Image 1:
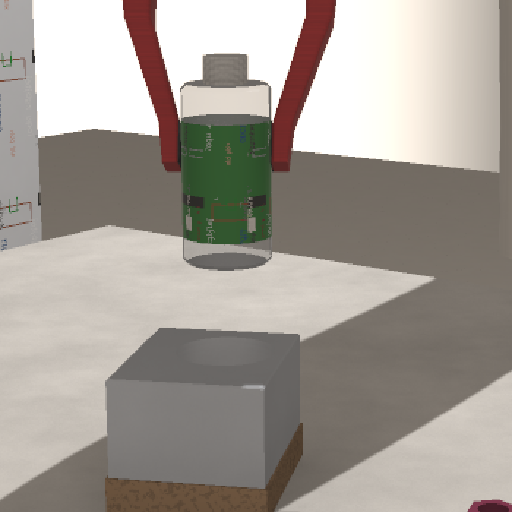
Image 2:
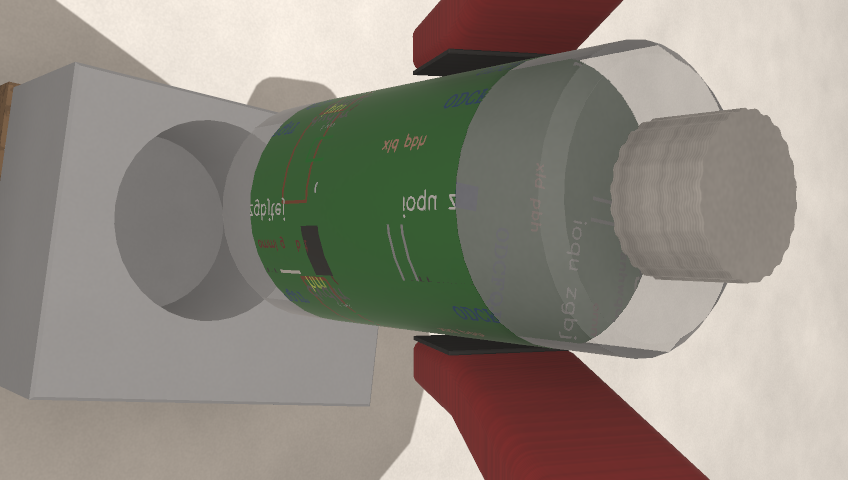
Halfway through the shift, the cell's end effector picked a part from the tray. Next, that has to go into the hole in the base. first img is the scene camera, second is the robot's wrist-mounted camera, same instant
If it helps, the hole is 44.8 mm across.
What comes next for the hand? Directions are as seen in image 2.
It's lined up and straight, so push it straight in.
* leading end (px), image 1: (227, 261)
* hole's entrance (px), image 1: (225, 351)
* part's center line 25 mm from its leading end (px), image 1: (226, 205)
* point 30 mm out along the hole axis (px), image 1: (224, 286)
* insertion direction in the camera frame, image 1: [0.01, 0.98, 0.20]
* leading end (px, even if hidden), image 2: (312, 211)
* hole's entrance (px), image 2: (213, 220)
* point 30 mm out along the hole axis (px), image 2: (282, 219)
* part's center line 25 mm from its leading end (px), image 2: (393, 208)
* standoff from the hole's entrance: 41.3 mm
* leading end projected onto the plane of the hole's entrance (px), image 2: (212, 214)
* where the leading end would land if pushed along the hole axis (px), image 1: (228, 351)
